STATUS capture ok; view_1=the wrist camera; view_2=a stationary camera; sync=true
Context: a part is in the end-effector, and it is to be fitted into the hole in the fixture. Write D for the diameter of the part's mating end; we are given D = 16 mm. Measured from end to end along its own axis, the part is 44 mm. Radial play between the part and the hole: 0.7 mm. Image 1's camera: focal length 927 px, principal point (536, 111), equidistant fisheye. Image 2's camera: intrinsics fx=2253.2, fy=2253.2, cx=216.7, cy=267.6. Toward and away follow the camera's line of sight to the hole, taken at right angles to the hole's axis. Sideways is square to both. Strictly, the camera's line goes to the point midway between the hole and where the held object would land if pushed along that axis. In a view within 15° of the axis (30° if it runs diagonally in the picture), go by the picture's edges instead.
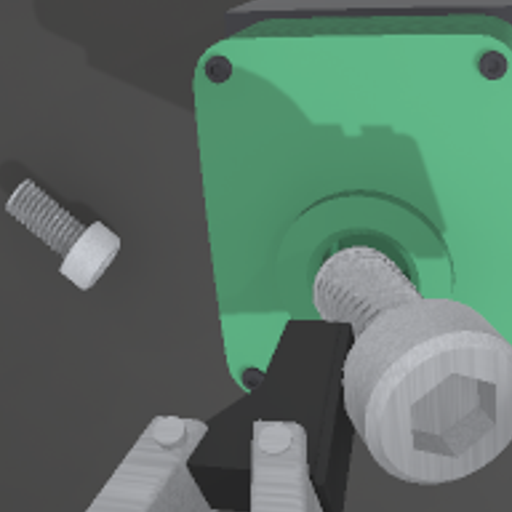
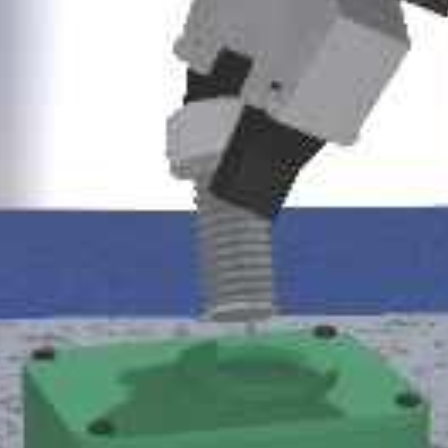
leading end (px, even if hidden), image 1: (354, 286)
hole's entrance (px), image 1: (362, 281)
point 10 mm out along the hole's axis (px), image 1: (353, 304)
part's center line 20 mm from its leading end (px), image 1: (393, 337)
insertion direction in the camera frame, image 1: [0.00, -0.23, 0.97]
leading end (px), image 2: (241, 315)
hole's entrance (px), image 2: (257, 359)
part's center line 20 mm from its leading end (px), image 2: (232, 222)
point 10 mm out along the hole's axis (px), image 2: (257, 314)
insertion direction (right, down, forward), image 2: [-0.01, 0.97, 0.26]
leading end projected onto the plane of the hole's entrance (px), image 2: (240, 360)
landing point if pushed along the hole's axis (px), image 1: (364, 264)
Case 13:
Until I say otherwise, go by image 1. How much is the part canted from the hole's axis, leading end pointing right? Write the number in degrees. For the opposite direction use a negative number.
-26
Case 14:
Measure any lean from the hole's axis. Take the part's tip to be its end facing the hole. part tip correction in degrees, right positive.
26
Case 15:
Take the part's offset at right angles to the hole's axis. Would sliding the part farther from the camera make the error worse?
No
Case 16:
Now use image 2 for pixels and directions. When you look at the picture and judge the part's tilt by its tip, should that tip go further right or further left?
The tip should go further left.
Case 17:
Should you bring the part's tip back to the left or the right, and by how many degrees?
The left, 6°
